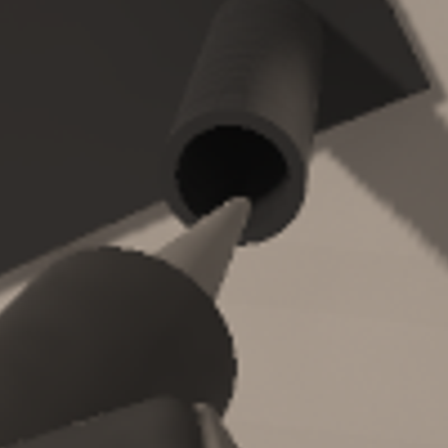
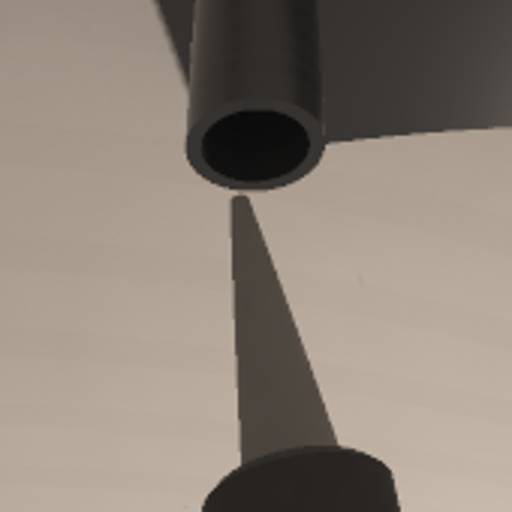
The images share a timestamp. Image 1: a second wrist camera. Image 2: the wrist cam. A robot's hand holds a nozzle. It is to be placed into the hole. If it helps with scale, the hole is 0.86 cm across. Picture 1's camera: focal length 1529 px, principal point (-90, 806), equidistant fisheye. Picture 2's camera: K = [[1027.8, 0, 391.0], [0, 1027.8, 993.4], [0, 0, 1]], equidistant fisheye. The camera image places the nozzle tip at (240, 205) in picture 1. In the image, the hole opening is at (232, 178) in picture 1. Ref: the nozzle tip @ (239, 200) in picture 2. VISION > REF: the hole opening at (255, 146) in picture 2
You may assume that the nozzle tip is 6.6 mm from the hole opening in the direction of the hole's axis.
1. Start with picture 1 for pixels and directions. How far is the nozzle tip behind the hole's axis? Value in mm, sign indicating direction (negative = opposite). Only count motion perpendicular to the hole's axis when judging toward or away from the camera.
-0.7

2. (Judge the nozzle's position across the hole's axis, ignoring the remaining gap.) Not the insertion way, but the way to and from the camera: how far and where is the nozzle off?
0.7 mm too close to the camera

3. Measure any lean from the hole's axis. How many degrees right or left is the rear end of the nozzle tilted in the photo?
9° left.

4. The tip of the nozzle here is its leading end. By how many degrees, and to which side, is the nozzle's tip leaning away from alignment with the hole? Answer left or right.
9 degrees, right
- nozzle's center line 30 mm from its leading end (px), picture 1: (107, 376)
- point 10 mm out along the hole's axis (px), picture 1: (220, 228)
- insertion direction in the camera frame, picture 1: [0.26, -0.69, 0.68]
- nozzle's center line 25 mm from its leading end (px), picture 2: (292, 467)
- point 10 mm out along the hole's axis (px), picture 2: (255, 228)
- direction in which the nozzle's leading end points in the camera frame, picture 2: [-0.19, -0.98, -0.09]
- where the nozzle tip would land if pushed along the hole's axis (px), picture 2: (239, 148)
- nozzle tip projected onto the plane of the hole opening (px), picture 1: (248, 174)

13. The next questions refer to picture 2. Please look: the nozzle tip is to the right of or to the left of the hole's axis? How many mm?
left, 1.2 mm
